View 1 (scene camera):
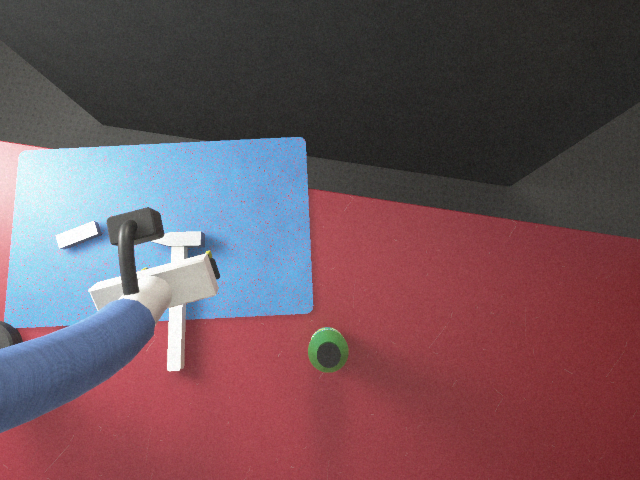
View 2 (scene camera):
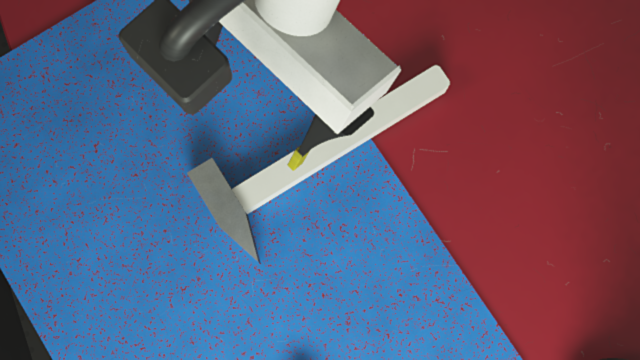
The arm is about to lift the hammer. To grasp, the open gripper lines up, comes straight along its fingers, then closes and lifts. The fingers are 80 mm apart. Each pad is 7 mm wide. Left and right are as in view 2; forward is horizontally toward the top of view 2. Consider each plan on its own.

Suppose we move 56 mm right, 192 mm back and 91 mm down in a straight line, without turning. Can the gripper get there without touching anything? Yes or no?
No

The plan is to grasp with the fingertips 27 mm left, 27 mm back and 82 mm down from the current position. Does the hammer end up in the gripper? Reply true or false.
true

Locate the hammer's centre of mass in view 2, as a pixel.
[239, 197]

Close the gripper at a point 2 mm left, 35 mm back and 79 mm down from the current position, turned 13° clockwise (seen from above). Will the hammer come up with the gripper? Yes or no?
Yes

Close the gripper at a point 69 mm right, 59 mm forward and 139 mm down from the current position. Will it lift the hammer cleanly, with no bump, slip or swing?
No.

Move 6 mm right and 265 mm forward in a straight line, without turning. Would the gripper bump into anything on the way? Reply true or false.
true

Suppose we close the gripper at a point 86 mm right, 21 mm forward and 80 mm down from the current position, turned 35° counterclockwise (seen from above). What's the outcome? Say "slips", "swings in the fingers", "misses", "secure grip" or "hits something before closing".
swings in the fingers

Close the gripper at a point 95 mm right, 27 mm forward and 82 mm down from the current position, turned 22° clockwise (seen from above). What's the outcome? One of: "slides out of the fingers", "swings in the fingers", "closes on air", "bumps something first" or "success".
swings in the fingers

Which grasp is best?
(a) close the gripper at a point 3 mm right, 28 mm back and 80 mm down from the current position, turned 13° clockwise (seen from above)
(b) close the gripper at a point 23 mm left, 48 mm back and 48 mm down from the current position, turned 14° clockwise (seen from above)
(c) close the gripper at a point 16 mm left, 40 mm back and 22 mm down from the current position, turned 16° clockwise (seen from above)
(a)

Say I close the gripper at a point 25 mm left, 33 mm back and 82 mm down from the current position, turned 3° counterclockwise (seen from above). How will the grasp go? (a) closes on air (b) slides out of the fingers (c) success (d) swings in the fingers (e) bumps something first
c

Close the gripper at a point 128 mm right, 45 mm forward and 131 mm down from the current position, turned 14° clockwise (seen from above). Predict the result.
A finger hits the table on the way in.
